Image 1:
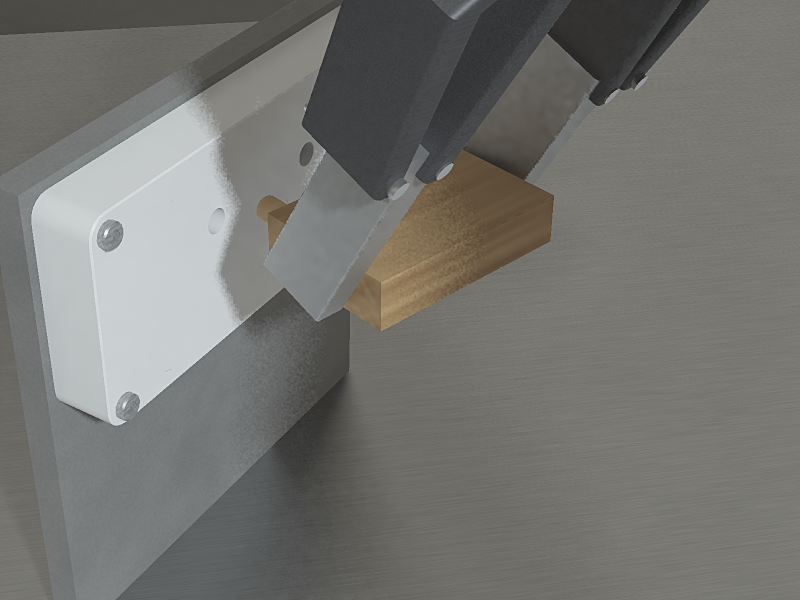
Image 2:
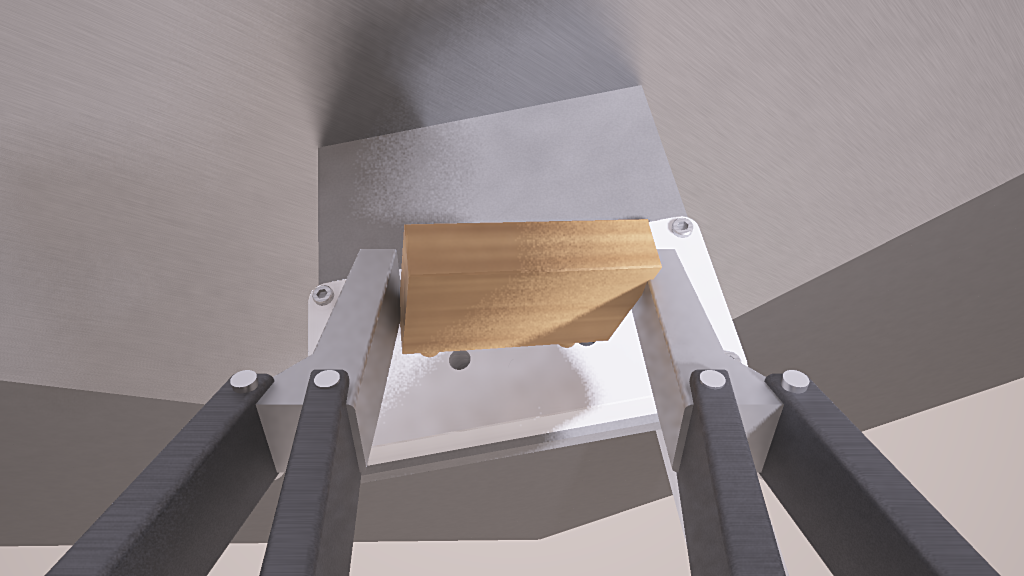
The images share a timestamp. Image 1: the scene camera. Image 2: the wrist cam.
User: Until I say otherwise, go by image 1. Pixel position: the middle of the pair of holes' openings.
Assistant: [263, 186]
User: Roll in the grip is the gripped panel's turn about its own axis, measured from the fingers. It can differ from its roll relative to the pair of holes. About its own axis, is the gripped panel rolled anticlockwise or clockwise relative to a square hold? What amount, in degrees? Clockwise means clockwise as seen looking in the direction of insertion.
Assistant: anticlockwise, 9°
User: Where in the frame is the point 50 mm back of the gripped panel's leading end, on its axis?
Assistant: [468, 259]
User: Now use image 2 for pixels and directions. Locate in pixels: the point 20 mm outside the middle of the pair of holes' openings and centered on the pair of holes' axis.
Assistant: [516, 319]
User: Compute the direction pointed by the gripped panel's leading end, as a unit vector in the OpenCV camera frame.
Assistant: [-0.18, 0.48, 0.86]
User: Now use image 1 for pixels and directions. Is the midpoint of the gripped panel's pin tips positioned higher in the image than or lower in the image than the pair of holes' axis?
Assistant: higher
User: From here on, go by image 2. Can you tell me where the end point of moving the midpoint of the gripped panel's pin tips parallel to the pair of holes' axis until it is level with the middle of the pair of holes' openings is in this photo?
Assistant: [505, 363]
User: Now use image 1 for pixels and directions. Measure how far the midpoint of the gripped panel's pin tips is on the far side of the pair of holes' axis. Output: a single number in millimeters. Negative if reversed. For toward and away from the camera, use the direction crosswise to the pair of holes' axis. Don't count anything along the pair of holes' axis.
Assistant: 2.6
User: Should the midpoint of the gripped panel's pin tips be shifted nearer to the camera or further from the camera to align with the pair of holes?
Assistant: nearer
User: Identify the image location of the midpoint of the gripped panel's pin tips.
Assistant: [326, 179]
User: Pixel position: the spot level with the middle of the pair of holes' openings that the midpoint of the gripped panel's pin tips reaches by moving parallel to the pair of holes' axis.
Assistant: [276, 162]
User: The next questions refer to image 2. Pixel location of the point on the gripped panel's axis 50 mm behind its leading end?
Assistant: [535, 248]
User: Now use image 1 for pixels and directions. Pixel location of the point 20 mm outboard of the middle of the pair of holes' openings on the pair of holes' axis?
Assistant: [329, 209]
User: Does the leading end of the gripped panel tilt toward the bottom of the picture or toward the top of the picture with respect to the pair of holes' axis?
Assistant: up
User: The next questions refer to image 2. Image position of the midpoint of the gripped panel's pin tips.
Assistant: [498, 342]
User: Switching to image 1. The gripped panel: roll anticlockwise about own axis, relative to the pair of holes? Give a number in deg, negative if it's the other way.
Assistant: 0
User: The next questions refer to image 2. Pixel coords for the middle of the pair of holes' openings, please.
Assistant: [522, 347]
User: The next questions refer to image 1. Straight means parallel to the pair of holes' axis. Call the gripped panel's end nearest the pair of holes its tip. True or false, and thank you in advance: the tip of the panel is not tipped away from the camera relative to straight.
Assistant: False
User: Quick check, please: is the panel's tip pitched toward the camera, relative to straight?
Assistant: No
